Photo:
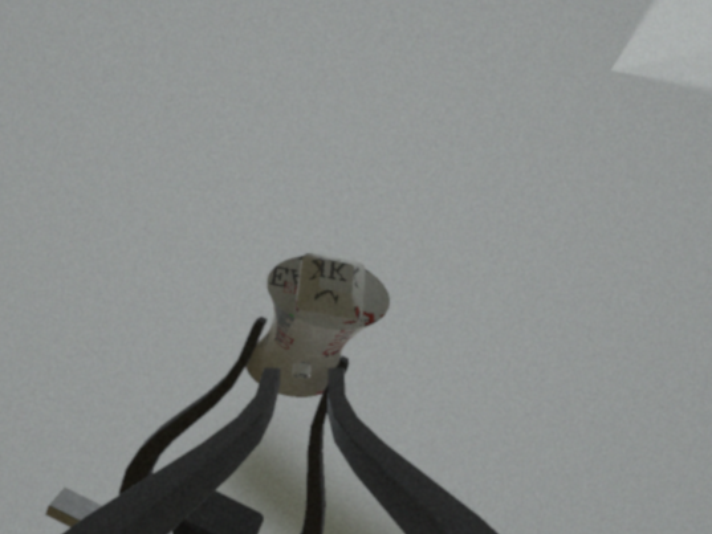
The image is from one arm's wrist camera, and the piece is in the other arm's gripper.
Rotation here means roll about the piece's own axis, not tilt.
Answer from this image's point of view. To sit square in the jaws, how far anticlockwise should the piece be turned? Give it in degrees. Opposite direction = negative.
-18
